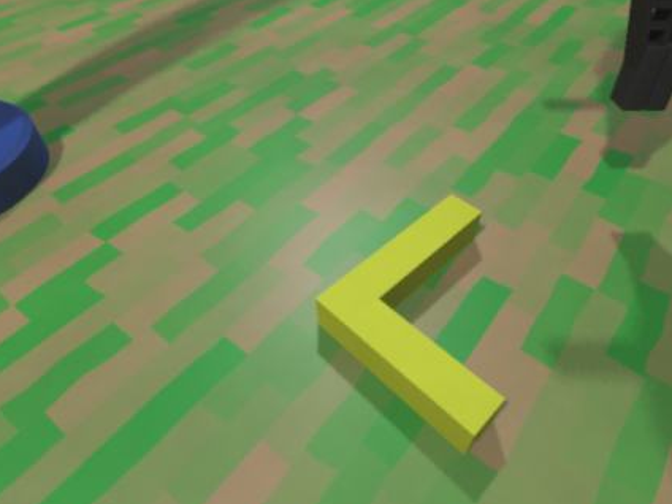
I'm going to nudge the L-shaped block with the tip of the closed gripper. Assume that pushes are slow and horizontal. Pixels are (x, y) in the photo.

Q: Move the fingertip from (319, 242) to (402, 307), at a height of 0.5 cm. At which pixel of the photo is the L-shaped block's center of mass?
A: (408, 303)

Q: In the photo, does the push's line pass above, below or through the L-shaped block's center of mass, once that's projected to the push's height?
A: Through it

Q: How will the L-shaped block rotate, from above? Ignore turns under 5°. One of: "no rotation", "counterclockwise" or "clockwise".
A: no rotation
